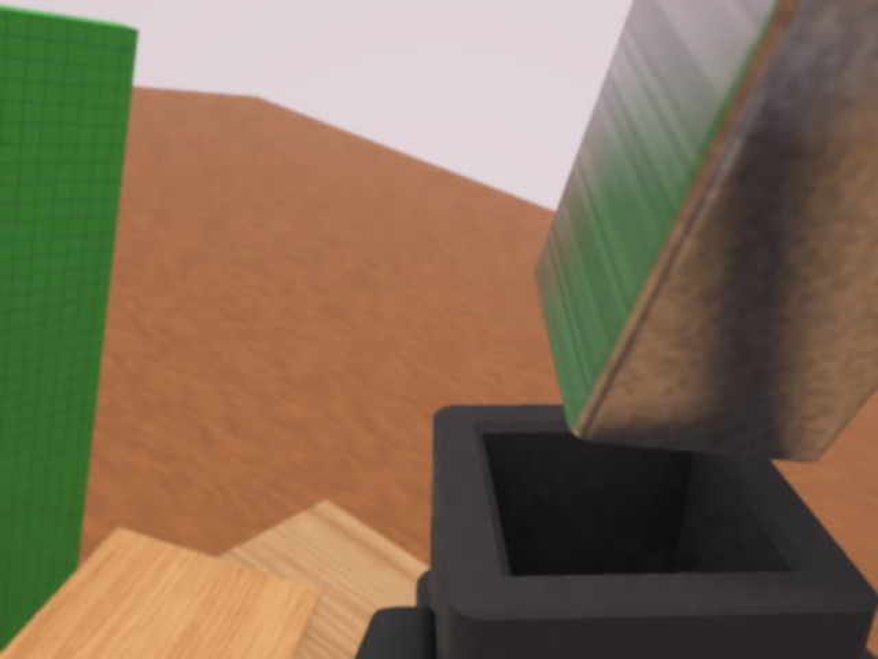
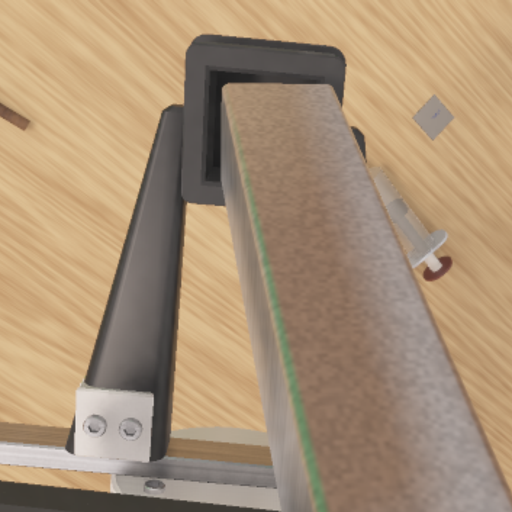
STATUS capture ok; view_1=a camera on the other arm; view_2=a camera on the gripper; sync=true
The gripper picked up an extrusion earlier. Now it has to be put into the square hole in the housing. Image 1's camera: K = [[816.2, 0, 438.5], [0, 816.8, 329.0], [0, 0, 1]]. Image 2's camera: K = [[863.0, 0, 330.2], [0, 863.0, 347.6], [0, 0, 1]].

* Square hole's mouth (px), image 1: (618, 485)
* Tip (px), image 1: (666, 355)
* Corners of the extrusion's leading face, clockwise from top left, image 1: (531, 262), (739, 291), (826, 464), (570, 439)
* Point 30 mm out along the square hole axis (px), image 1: (662, 127)
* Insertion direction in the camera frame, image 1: [-0.02, 0.92, 0.38]
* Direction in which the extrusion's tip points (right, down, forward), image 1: [-0.21, 0.73, 0.65]
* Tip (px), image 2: (276, 136)
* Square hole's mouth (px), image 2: (261, 131)
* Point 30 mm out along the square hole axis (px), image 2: (256, 152)
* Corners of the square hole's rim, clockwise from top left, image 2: (209, 70), (320, 80), (311, 190), (204, 181)
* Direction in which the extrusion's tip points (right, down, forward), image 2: [-0.19, -0.65, 0.74]
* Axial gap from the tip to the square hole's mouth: 11.8 mm
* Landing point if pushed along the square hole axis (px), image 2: (276, 129)
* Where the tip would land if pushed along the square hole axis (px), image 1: (649, 480)
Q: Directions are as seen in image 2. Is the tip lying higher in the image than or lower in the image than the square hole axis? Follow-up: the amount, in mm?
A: 0.5 mm higher
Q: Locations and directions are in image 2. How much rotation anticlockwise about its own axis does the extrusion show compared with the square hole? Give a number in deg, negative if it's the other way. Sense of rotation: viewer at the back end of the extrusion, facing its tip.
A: 2
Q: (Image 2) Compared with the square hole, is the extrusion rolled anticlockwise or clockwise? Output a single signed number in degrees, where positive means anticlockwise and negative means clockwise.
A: 2
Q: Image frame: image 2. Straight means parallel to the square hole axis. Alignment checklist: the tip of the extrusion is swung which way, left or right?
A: left
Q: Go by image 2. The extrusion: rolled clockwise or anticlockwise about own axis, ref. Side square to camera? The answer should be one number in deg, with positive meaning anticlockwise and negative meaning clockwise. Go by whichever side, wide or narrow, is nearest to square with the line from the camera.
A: -18
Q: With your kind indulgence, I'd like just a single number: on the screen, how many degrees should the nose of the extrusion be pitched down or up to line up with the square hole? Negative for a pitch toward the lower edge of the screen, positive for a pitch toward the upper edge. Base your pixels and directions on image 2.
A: -20°
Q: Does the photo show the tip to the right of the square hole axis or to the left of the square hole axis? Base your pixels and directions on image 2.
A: Right
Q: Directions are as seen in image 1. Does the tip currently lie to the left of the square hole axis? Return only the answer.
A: No
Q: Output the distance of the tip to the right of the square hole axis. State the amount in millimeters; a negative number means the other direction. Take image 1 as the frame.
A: 2.5
